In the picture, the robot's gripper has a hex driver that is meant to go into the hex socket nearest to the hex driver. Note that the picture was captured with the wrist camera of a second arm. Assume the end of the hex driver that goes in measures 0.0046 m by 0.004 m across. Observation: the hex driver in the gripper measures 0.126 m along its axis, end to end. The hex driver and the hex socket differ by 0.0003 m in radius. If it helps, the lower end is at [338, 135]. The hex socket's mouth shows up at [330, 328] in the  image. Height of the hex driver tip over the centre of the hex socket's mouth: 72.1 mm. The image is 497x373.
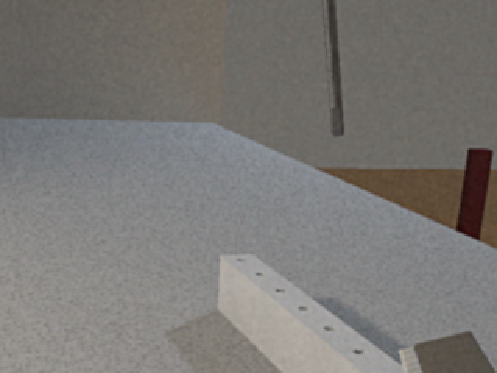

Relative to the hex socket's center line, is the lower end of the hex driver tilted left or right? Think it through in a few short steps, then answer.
Lower end at [338, 135]
30 mm back along its center line: [331, 45]
If it were straight, that would be at [346, 45]
The difference has a component of 14.6 px left
At about 2.96 px/mm, that's 14.6 / 2.96 = 4.9 mm
Its back end leans asin(4.9 / 30) = 9° that way, so its lower end points right
=> Right
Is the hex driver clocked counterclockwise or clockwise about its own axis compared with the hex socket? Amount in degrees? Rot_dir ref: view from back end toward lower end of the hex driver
Unclear from this view: somewhere between 44° clockwise and 11° counterclockwise. I'd look again from closer, or from another side.
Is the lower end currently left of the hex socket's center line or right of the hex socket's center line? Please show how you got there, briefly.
Lower end at [338, 135], hex socket at [330, 328]
Gap along the axis ≈ 72.1 mm
Pushed straight in, it lands at [319, 329]
Its miss has a component of 10.1 px left
Scale that way ≈ 2.63 px/mm
Offset = 10.1 / 2.63 = 3.8 mm
=> Left
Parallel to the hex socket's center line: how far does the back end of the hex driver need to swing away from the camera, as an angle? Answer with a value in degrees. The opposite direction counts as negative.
4
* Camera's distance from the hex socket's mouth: 33.8 cm
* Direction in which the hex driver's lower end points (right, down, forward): [0.11, 0.91, 0.41]
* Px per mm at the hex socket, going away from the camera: 0.9
